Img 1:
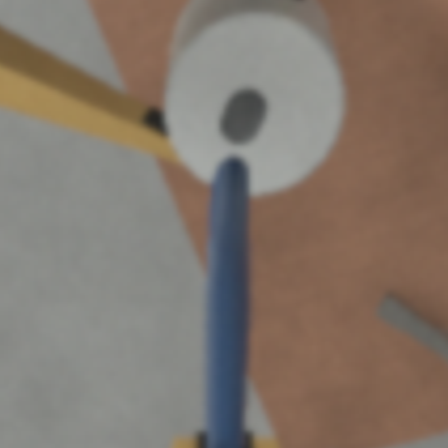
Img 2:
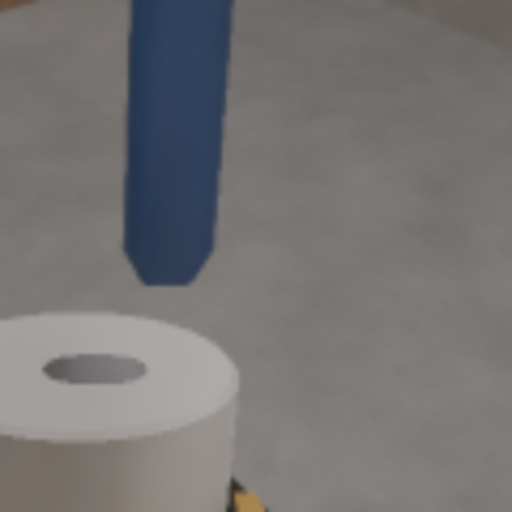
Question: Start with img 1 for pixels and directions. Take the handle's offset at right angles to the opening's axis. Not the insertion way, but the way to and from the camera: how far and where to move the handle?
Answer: 8 mm closer to the camera
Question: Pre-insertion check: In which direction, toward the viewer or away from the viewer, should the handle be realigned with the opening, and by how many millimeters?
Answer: Toward the viewer, 8 mm
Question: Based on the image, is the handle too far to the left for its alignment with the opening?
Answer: Yes
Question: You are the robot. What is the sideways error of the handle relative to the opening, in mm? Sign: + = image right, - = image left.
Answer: -3 mm
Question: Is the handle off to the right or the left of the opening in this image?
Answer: The left
